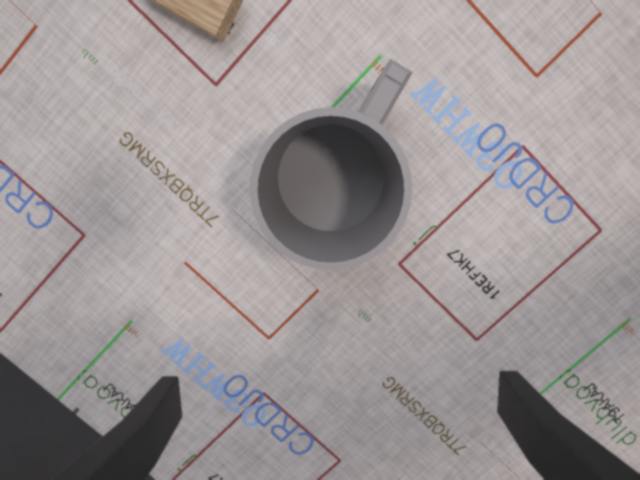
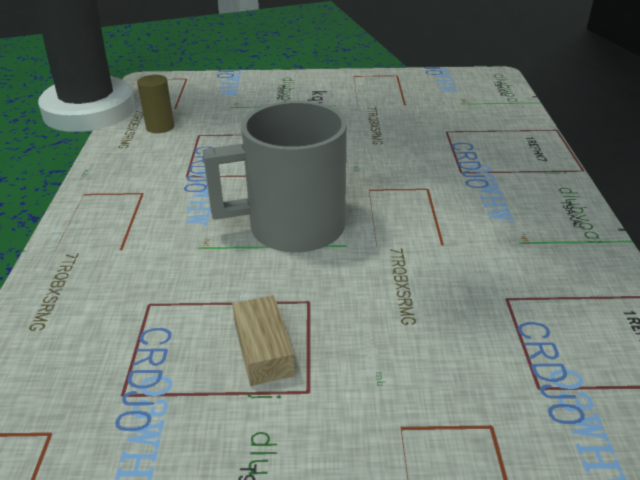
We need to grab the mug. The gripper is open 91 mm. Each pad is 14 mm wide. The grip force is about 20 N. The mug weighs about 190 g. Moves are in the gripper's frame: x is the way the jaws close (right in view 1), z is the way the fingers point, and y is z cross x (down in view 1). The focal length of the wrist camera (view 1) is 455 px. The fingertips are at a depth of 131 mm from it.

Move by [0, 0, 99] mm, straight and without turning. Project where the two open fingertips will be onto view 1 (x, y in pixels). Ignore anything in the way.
[244, 291] and [426, 287]

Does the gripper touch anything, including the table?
No
